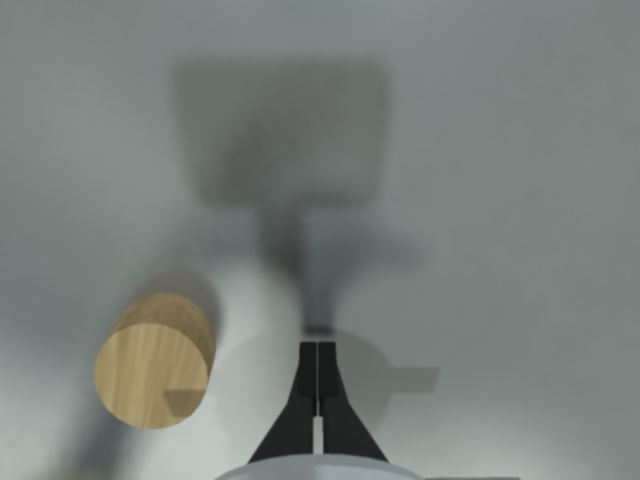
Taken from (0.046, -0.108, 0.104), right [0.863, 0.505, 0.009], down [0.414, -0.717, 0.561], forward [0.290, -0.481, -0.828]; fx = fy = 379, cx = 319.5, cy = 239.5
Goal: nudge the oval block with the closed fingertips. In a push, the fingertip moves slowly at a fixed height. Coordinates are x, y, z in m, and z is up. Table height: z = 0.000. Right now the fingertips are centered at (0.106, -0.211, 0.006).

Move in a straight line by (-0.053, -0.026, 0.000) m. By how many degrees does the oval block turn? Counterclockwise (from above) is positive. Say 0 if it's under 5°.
23
